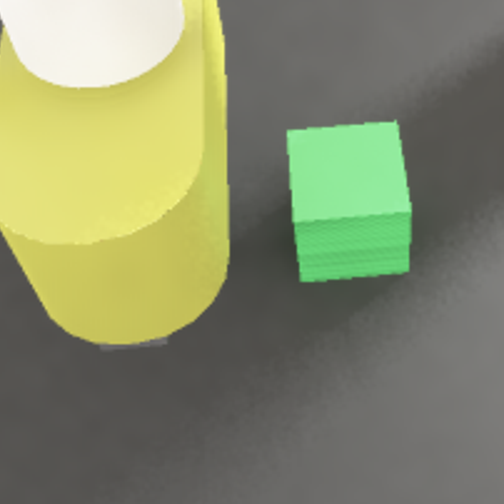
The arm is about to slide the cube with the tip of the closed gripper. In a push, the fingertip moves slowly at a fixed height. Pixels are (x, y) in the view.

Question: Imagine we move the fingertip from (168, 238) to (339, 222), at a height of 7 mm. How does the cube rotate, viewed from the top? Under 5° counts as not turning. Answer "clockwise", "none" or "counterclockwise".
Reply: none

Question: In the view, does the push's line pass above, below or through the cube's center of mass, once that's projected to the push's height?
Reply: Through it

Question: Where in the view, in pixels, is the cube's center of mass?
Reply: (348, 202)

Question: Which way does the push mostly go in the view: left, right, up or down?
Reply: right
